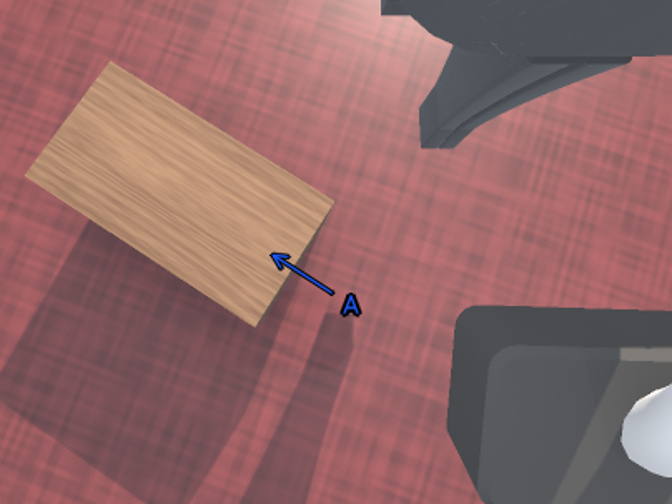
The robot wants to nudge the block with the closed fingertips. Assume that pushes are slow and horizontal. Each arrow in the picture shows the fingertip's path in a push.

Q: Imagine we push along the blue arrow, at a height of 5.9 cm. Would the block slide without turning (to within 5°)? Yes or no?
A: Yes
